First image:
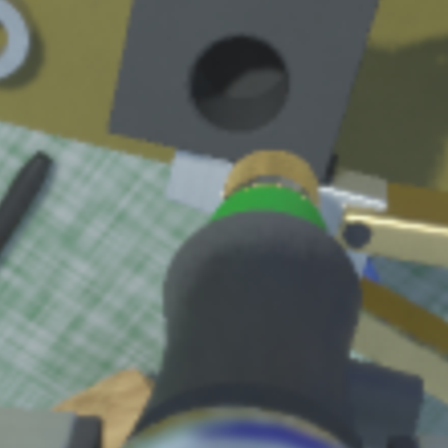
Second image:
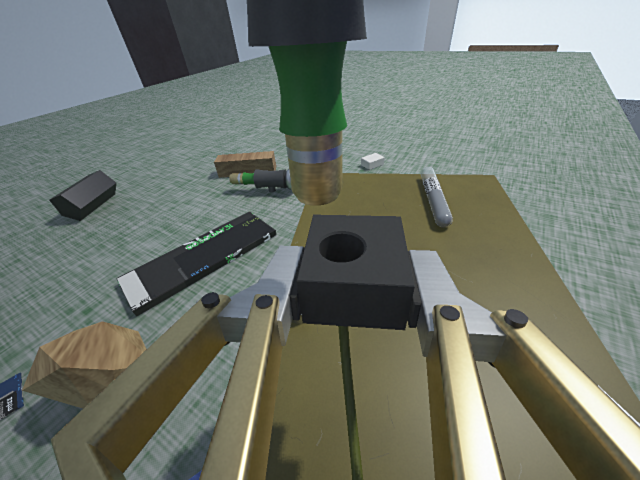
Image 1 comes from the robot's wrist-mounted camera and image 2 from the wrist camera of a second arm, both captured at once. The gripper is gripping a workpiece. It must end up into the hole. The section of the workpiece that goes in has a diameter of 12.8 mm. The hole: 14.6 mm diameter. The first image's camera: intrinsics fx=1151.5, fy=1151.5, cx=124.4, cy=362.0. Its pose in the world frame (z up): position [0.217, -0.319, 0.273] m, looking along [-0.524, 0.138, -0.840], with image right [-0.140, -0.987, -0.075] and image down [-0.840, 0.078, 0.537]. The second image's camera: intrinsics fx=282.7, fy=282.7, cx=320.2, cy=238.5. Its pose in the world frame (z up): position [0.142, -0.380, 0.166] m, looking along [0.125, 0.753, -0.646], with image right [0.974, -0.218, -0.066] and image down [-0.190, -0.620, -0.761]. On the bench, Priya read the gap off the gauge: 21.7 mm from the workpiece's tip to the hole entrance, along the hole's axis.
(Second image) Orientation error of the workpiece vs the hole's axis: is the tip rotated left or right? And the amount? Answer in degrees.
0°
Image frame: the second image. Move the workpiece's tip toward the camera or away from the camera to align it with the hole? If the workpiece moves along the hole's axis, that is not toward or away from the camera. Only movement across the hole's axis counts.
Away
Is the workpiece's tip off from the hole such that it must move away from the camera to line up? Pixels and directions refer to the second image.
Yes
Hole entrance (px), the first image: [239, 87]
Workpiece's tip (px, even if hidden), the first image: [271, 188]
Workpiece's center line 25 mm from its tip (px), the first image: [263, 272]
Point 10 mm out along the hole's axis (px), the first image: [237, 109]
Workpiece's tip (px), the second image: [317, 195]
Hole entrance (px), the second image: [341, 245]
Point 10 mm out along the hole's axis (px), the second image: [341, 219]
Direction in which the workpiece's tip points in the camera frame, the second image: [0.05, 0.81, 0.59]
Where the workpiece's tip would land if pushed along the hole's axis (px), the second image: [321, 258]
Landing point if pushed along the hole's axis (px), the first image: [273, 132]
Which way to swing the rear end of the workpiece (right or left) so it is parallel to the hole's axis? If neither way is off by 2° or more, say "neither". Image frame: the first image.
neither
